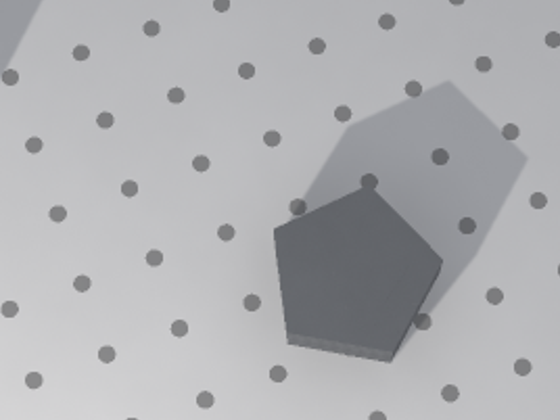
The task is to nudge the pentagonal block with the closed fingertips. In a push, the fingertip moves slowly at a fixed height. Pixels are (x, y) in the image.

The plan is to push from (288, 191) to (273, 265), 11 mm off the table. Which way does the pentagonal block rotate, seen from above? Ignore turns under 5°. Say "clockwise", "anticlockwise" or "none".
anticlockwise

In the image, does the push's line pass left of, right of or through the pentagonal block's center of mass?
Left of it

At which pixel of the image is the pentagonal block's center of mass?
(352, 277)
